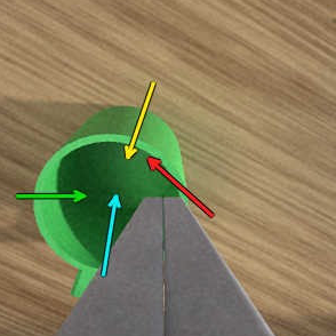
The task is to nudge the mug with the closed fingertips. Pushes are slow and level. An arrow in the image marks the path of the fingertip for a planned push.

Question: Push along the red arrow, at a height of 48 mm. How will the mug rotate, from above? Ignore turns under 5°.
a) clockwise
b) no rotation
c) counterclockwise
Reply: c
